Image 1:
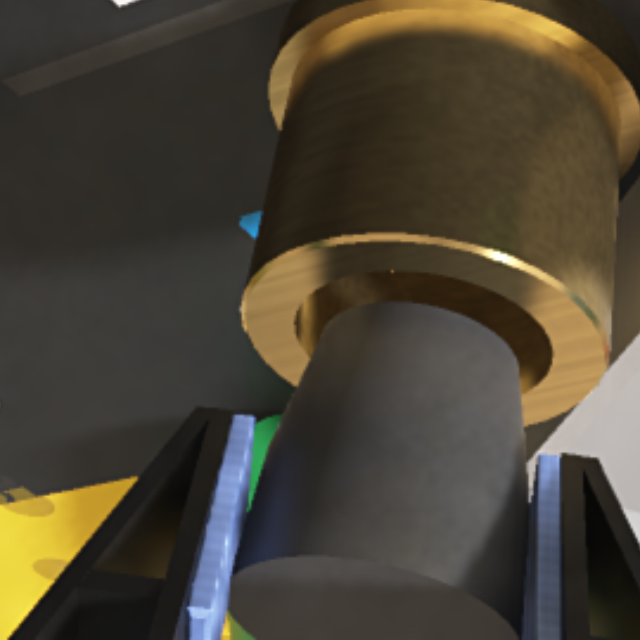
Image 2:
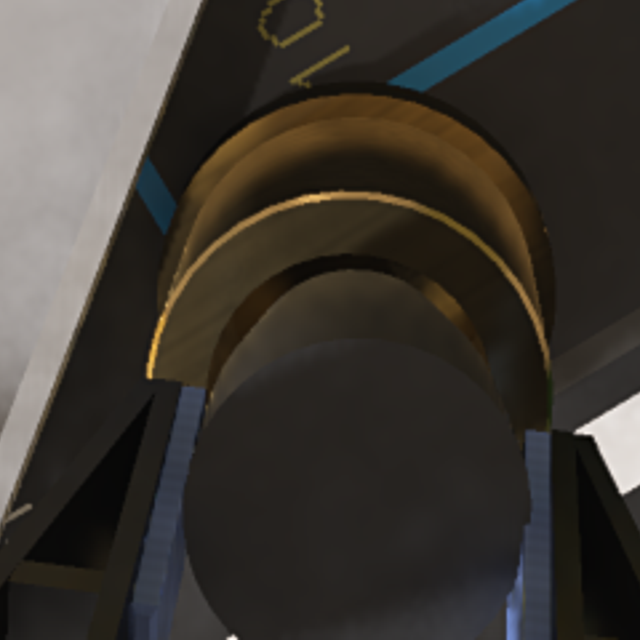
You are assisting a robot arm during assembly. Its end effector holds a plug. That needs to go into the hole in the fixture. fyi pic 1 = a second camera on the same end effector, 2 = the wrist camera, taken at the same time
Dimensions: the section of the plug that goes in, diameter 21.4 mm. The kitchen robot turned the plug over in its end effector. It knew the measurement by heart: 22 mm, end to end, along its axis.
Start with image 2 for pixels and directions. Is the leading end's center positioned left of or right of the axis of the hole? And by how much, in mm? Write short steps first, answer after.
Leading end at [353, 379], hole at [349, 396]
Gap along the axis ≈ 0.5 mm
Pushed straight in, it lands at [353, 377]
Its miss has a component of 2.5 px right
Scale that way ≈ 13.11 px/mm
Offset = 2.5 / 13.11 = 0.2 mm
Final answer: 0.2 mm right
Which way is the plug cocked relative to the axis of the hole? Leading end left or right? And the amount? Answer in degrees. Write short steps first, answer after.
Leading end at [353, 379]
20 mm back along its center line: [357, 497]
If it were straight, that would be at [345, 496]
The difference has a component of 11.6 px right
At about 15.18 px/mm, that's 11.6 / 15.18 = 0.8 mm
Its rear end leans asin(0.8 / 20) = 2° that way, so its leading end points left
Final answer: 2° left
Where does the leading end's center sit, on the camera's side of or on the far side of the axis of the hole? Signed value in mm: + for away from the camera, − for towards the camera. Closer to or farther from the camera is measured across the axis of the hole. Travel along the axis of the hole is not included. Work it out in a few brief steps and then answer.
Image 2: leading end at [353, 379], hole at [349, 396]
Image 1: leading end at [419, 356], hole at [422, 342]
Let g be the gap along the axis, d the offset away from image 2's camera, and s the offset to the right in image 2
s ≈ 0.2 mm
In image 2 it looks -1.2 mm out along the axis: 0.37 g + 0.93 d = -1.2
In image 1 it looks 1.1 mm out along the axis: 0.88 g - 0.48 d + 0.03 s = 1.1
Solving: g = 0.4 mm, d = -1.5 mm
Final answer: -1.5
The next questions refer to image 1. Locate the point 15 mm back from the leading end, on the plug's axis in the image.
[388, 532]
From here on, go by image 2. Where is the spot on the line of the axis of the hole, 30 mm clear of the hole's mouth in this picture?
[336, 589]
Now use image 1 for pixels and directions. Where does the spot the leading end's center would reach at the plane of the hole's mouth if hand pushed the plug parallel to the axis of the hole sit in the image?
[420, 351]
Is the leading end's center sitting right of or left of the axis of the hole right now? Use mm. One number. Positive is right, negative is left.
-0.1
